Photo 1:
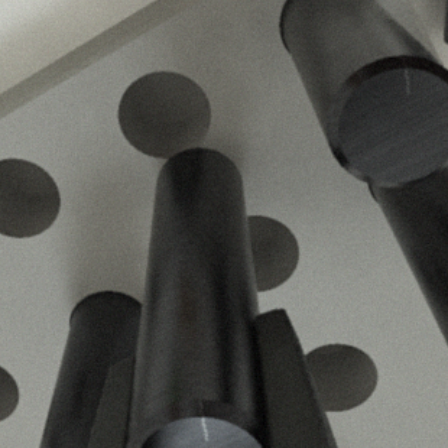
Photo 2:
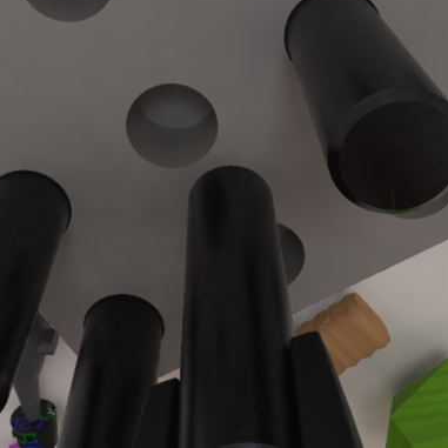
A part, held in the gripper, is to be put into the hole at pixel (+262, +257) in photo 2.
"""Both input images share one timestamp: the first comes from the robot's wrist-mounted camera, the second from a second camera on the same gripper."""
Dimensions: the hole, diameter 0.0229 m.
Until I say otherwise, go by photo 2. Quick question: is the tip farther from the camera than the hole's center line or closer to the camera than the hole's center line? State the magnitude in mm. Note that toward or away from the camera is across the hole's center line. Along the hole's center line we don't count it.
18.7 mm closer

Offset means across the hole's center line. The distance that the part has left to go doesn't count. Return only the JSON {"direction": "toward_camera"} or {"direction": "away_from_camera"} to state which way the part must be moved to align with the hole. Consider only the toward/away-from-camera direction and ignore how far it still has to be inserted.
{"direction": "away_from_camera"}
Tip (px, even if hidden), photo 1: (199, 185)
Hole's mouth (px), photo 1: (164, 115)
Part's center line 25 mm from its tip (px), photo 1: (199, 234)
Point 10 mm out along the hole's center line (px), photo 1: (162, 130)
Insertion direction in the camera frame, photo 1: [0.06, -0.33, 0.94]
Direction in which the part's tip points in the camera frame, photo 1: [0.06, -0.33, 0.94]
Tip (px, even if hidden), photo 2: (230, 200)
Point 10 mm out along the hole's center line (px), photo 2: (264, 279)
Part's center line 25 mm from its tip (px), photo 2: (233, 254)
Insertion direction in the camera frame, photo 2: [0.02, -0.40, 0.92]
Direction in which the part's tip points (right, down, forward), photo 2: [0.02, -0.40, 0.92]
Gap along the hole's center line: 1.0 mm
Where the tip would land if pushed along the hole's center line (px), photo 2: (230, 198)
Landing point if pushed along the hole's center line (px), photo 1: (199, 183)
